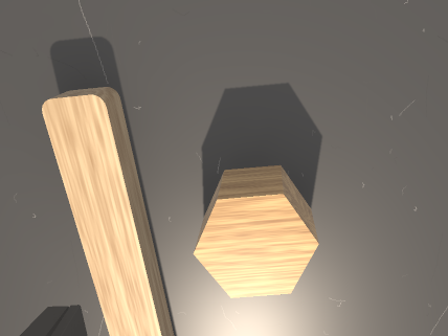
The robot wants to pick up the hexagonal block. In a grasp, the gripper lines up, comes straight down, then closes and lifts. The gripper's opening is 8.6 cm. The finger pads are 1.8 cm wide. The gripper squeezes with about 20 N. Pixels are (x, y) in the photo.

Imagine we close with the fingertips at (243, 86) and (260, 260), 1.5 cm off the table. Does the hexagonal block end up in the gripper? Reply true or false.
false
